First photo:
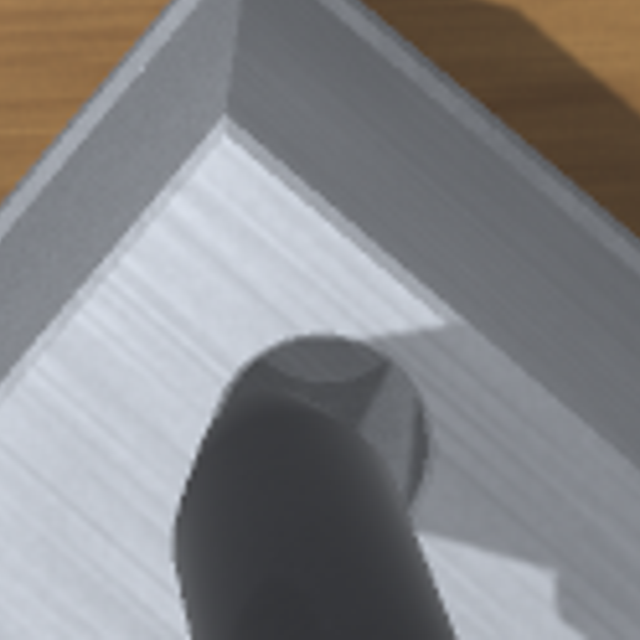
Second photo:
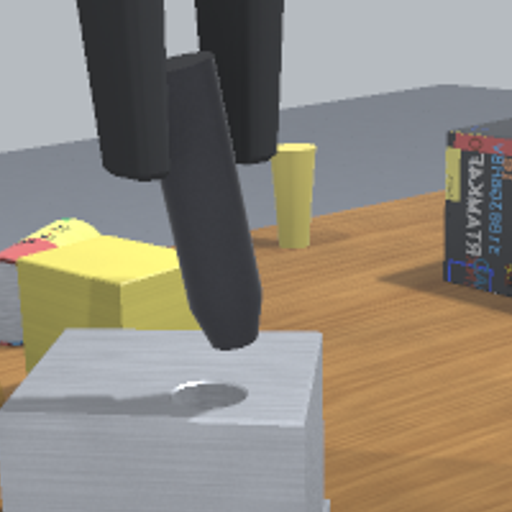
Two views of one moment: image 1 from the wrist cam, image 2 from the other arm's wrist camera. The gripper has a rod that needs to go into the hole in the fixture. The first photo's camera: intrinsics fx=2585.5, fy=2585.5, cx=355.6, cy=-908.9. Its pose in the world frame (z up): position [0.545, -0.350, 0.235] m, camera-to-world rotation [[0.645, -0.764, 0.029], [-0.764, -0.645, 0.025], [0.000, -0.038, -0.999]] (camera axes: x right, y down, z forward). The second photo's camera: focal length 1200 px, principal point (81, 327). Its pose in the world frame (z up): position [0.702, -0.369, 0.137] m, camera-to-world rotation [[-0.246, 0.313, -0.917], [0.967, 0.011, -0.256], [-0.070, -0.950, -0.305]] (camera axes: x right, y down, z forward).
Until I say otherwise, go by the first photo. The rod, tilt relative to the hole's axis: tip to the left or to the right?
left

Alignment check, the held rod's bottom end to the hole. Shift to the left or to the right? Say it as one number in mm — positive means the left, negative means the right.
-4

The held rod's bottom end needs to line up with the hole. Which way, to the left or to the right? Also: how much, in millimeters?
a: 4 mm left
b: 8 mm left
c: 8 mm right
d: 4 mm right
d

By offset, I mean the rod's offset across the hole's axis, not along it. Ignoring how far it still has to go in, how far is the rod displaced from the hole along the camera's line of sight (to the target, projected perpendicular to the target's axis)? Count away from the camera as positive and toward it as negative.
-5 mm

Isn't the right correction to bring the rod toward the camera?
No

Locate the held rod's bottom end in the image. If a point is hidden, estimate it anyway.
(267, 461)

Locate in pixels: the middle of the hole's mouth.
(321, 449)

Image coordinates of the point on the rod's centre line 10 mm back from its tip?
(291, 541)

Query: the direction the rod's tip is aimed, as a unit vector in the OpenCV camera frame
[-0.19, 0.02, 0.98]

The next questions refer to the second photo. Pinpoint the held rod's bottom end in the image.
(234, 339)

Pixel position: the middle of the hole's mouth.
(208, 394)

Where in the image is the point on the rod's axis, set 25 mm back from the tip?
(208, 222)

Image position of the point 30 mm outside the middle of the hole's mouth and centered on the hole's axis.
(202, 251)

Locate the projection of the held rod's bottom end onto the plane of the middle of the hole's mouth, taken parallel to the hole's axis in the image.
(236, 398)

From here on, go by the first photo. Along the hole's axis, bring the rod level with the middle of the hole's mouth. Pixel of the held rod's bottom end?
(273, 375)
